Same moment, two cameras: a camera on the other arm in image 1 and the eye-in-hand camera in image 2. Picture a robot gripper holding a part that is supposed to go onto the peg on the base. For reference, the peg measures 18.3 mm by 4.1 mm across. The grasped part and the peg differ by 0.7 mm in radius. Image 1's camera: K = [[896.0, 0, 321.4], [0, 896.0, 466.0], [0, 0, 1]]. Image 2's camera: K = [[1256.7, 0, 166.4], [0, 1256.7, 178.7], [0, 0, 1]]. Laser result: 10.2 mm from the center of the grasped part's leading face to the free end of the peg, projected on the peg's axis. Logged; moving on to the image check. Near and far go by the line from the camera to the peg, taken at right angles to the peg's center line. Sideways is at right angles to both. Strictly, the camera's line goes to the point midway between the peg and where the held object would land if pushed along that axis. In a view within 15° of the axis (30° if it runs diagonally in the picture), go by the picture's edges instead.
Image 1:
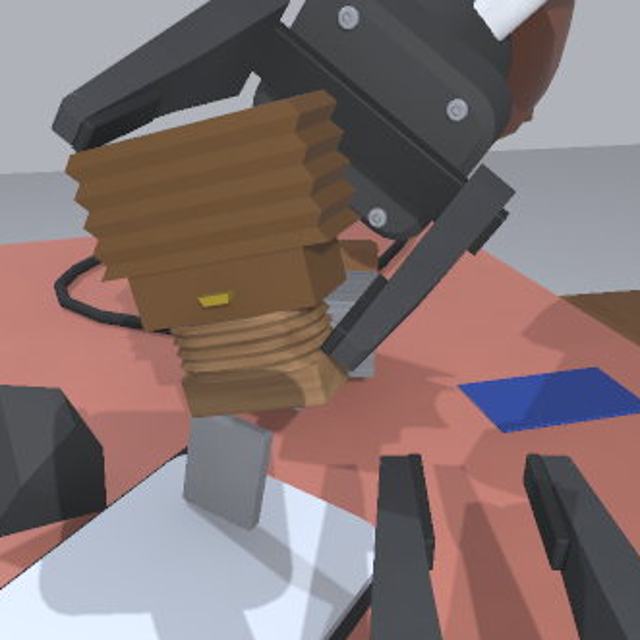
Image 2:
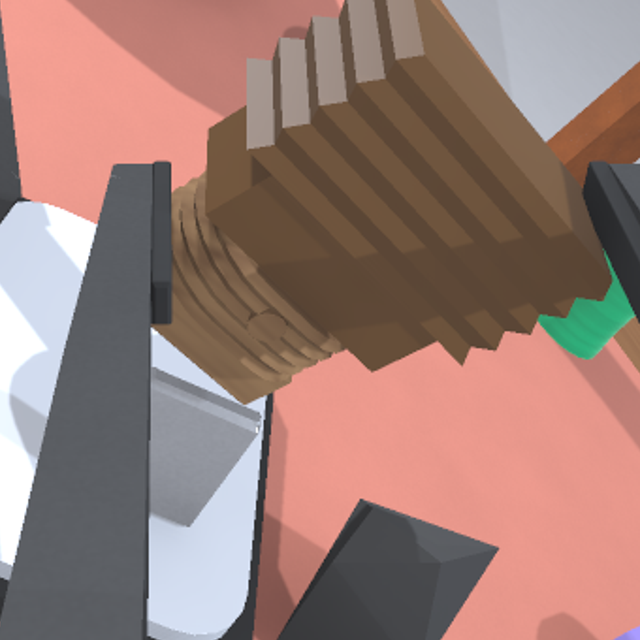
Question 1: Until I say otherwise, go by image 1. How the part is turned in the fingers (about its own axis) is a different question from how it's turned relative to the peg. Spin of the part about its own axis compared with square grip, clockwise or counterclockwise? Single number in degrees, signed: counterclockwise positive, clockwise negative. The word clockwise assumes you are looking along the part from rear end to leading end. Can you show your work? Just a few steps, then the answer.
Across its leading end, its midline runs from [207, 404] to [338, 390]
Square in the fingers, that would run from [204, 406] to [340, 388]
So it's rolled about 4° clockwise
Answer: -4
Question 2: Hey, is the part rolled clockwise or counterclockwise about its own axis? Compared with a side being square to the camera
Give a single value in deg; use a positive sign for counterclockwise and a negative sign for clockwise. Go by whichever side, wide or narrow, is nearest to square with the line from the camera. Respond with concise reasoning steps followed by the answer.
Across its leading end, its midline runs from [207, 404] to [338, 390]
Square to the camera, that would run from [199, 416] to [342, 378]
So it's rolled about 28° clockwise
Answer: -28
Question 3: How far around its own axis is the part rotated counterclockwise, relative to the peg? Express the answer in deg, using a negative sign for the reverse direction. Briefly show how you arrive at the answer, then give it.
Across its leading end, its midline runs from [207, 404] to [338, 390]
Matched to the peg, that would run from [211, 400] to [335, 394]
So it's rolled about 7° counterclockwise
Answer: 7
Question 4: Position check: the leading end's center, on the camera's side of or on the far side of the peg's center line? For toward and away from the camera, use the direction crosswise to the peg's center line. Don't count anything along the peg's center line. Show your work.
Image 1: leading end at [270, 397], peg at [233, 418]
Image 2: leading end at [181, 312], peg at [206, 395]
Let g be the gap along the axis, d the offset away from image 1's camera, and s the offset to the right in image 1
s ≈ 7.0 mm
In image 1 it looks 5.1 mm out along the axis: 0.84 g + 0.54 d - 0.01 s = 5.1
In image 2 it looks 7.4 mm out along the axis: 0.75 g - 0.47 d - 0.46 s = 7.4
Solving: g = 10.2 mm, d = -6.3 mm
Answer: Camera's side
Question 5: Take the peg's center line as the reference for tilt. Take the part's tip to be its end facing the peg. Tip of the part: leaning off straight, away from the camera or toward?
Toward
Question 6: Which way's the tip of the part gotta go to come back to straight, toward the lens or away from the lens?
Away
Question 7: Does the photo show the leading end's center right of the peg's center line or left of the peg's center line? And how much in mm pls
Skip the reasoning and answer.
7.0 mm right
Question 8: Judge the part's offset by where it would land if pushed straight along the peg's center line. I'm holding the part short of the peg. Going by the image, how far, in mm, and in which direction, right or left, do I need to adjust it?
7.0 mm, left
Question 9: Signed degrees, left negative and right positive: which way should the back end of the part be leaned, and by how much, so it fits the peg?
+23°
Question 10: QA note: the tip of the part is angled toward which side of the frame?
Right
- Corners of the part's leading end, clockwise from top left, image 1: [190, 419], [223, 390], [351, 375], [325, 405]
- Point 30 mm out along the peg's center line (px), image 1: [250, 286]
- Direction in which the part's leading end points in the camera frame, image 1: [0.23, 0.89, 0.38]
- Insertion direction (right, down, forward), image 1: [-0.17, 0.80, 0.57]
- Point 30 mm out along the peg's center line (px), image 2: [305, 251]
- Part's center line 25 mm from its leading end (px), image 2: [328, 231]
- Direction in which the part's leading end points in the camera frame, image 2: [-0.76, 0.47, 0.44]
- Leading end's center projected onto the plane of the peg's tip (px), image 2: [152, 358]
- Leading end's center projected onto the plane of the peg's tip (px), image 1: [264, 439]
